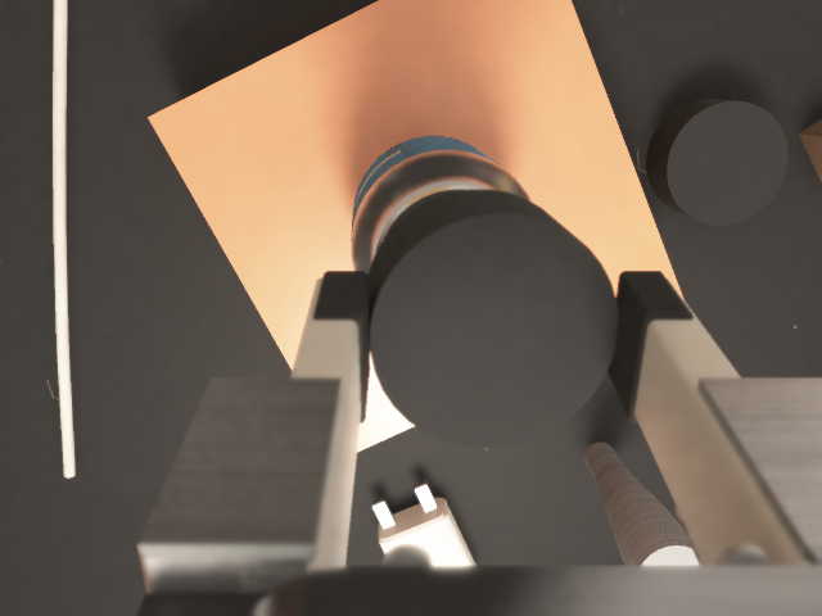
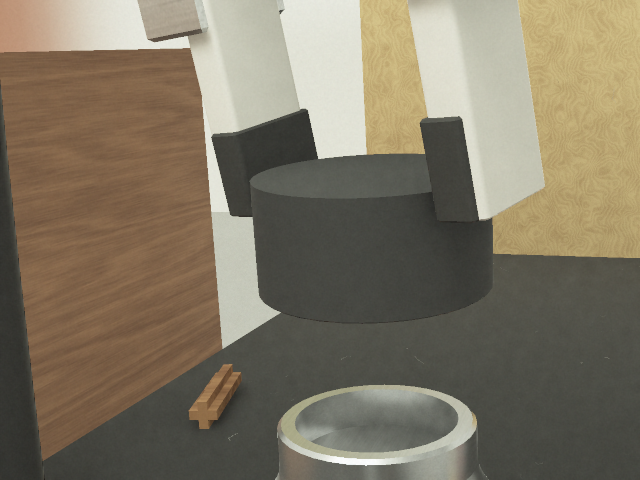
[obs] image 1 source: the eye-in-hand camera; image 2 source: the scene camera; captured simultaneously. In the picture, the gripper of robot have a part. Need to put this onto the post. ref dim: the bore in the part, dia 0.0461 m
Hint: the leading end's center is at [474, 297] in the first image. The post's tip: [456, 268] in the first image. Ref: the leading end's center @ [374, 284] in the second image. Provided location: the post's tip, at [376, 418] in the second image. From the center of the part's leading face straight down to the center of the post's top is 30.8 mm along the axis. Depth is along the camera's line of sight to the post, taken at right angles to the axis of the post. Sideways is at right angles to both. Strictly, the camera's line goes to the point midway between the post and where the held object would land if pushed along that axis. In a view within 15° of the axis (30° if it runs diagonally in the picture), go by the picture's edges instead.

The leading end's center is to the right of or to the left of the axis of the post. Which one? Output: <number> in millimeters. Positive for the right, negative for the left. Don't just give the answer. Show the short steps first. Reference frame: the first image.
Leading end at [474, 297], post at [456, 268]
Gap along the axis ≈ 30.8 mm
Pushed straight on, it lands at [458, 265]
Its miss has a component of 3.5 px to the right
Scale that way ≈ 3.72 px/mm
Offset = 3.5 / 3.72 = 0.9 mm
=> 0.9
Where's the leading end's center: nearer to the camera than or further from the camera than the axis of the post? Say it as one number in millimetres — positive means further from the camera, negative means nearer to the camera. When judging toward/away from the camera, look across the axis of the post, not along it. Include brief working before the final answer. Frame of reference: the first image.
The first image: leading end at [474, 297], post at [456, 268]
The second image: leading end at [374, 284], post at [376, 418]
Let g be the gap along the axis, d the offset away from the first image's camera, and s the offset to the right in the first image
s ≈ 0.9 mm
In the first image it looks 7.8 mm out along the axis: 0.28 g + 0.96 d - 0.01 s = 7.8
In the second image it looks 28.6 mm out along the axis: 0.93 g - 0.36 d - 0.11 s = 28.6
Solving: g = 30.6 mm, d = -0.8 mm
=> -0.8
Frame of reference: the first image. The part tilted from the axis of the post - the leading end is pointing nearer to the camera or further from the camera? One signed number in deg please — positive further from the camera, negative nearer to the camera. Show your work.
If it were straight, the part would be seen about 18° from end-on
It's seen about 21° from end-on
Its back end leans 21 - 18 = 3° further from the camera, so its leading end points nearer to the camera
=> -3
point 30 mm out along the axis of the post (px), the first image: [471, 300]
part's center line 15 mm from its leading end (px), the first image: [486, 320]
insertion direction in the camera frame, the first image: [-0.06, -0.30, 0.95]
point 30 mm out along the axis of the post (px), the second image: [370, 288]
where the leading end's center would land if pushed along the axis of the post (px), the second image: [381, 417]
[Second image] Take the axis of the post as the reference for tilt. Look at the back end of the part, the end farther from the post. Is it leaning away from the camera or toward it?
Toward it
